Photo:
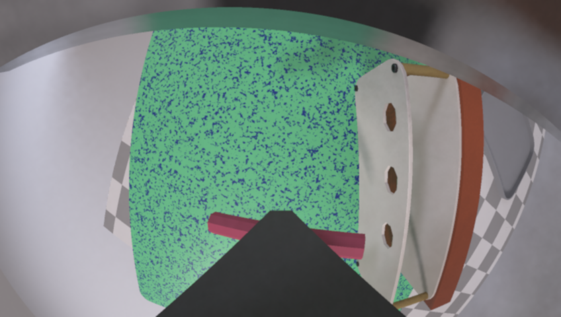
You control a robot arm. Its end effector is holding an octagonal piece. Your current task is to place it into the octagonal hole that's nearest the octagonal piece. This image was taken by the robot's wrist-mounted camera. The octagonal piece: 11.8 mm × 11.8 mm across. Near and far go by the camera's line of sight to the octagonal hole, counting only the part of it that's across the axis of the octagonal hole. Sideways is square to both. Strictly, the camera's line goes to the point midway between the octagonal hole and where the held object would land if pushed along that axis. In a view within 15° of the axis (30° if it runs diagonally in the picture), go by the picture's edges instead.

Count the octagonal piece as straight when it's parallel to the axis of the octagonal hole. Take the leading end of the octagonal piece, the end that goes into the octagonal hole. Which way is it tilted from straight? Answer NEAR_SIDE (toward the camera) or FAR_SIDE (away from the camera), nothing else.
NEAR_SIDE
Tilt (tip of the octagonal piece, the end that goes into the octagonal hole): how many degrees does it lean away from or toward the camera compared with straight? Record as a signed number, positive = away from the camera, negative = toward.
-12.0°
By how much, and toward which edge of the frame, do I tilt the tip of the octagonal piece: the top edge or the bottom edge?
14.5° toward the top edge
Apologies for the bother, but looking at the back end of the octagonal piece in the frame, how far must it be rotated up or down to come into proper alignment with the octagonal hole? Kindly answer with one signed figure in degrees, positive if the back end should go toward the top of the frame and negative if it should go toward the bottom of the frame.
-14.5°
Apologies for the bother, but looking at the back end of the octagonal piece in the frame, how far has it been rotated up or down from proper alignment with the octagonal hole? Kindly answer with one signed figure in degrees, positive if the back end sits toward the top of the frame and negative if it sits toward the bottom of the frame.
+14.5°
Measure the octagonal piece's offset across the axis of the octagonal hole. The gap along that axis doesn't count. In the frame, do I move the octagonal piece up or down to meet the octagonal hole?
up
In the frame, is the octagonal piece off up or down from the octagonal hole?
down
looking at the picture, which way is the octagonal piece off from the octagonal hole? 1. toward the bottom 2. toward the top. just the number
1
